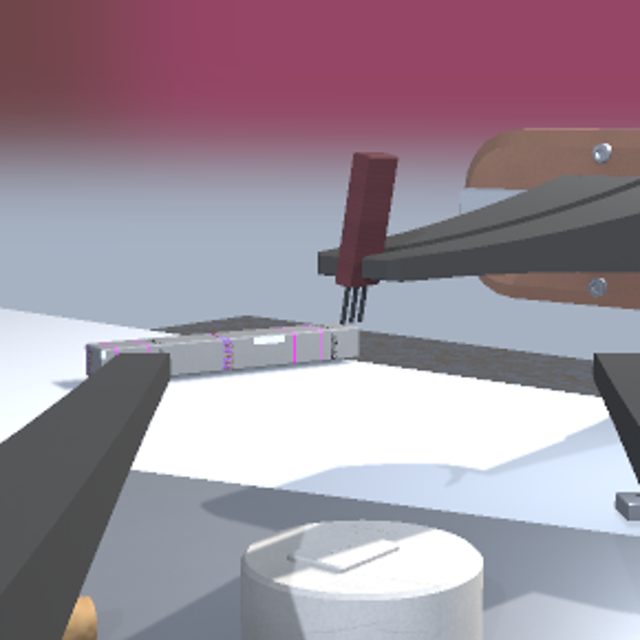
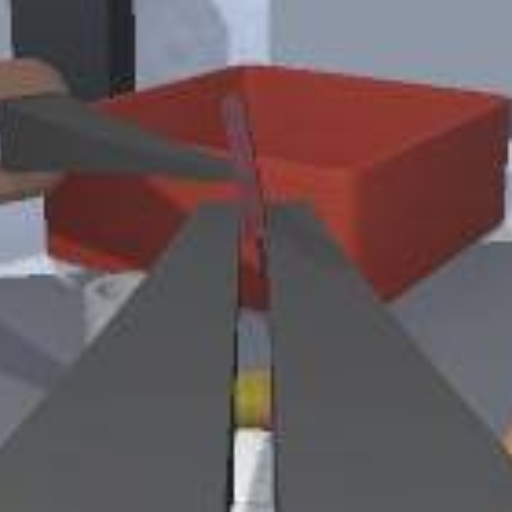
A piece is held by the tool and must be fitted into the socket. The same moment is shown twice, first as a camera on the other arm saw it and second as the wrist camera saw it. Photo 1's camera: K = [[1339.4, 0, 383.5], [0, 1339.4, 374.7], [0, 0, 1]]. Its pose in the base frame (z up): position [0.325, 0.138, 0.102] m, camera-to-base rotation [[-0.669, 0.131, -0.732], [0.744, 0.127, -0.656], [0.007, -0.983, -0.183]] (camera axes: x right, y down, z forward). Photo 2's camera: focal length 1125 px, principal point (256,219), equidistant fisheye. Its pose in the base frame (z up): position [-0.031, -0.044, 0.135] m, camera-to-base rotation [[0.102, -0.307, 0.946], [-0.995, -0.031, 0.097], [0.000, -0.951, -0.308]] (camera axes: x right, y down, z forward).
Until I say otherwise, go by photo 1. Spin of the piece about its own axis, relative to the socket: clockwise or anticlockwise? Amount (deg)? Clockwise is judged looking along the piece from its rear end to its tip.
Can't tell exactly from this view: somewhere between 8° clockwise and 23° anticlockwise. A closer look or another angle would help.
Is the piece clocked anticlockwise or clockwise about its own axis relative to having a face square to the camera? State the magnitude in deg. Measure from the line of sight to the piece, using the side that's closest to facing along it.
Unclear from this view: probably between 58° clockwise and 27° clockwise. A closer look or another angle would help.
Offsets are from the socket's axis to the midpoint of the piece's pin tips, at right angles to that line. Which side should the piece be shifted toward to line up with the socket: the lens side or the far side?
the lens side
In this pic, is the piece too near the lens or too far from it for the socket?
Too far
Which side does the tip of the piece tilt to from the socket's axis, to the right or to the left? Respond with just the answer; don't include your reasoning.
Left
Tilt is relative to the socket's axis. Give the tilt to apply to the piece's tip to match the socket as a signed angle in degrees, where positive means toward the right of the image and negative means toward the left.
+8°
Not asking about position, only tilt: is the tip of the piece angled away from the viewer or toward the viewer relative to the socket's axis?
Away
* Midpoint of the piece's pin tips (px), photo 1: (351,322)
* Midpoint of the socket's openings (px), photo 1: (343,548)
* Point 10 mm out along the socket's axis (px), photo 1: (343,496)
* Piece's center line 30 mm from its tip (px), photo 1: (375,158)
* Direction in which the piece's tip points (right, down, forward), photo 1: [-0.15, 0.95, 0.27]
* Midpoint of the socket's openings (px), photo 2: (262,473)
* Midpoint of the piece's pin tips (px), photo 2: (264,270)
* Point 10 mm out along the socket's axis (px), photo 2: (262,427)
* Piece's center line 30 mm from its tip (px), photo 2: (234,103)
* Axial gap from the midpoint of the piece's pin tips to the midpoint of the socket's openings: 42 mm
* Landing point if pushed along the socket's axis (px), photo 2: (264,480)
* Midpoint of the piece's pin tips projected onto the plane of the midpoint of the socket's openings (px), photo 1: (350,544)
